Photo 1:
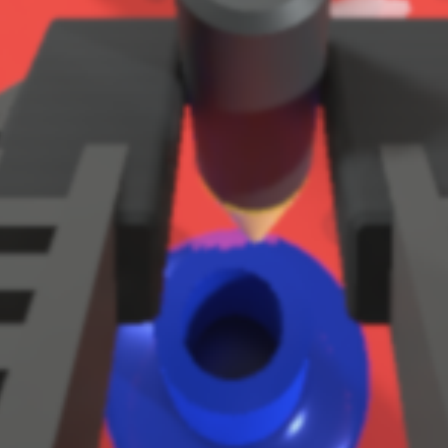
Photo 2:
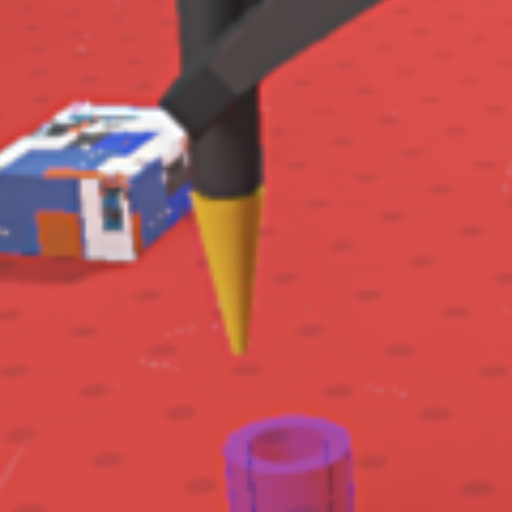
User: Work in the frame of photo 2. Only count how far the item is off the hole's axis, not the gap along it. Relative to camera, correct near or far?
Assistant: Near
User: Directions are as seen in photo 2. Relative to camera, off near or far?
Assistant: Far
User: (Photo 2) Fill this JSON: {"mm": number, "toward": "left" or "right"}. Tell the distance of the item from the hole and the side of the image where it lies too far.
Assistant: {"mm": 5.4, "toward": "left"}
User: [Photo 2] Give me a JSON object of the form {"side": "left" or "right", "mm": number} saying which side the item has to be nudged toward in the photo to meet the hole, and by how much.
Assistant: {"side": "right", "mm": 5.4}
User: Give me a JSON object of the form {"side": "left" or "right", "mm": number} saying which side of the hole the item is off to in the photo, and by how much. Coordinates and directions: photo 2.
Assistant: {"side": "left", "mm": 5.4}
